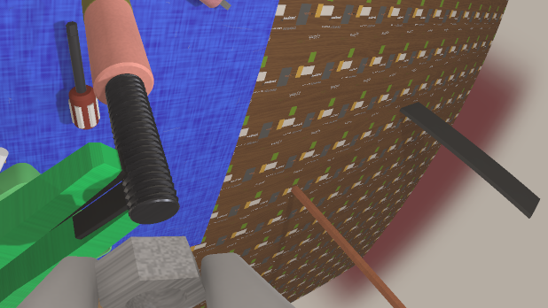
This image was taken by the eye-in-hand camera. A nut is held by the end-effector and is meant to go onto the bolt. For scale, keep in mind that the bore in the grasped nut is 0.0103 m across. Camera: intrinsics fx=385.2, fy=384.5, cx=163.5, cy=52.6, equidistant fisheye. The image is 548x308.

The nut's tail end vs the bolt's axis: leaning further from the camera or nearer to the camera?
Nearer

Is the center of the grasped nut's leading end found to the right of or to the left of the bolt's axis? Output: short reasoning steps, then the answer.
Leading end at (146, 261), bolt at (155, 213)
Gap along the axis ≈ 9.0 mm
Pushed straight on, it lands at (136, 218)
Its miss has a component of 19.3 px to the left
Scale that way ≈ 5.36 px/mm
Offset = 19.3 / 5.36 = 3.6 mm
Answer: Left

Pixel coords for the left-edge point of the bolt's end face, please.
(130, 218)

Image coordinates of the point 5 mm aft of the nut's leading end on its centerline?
(152, 285)

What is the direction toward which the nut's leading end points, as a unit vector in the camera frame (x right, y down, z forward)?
[-0.21, -0.45, 0.86]

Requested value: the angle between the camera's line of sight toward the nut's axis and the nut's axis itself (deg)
59°

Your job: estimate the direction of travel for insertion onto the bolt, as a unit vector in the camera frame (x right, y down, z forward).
[-0.23, -0.62, 0.75]

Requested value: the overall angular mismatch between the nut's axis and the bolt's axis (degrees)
12°
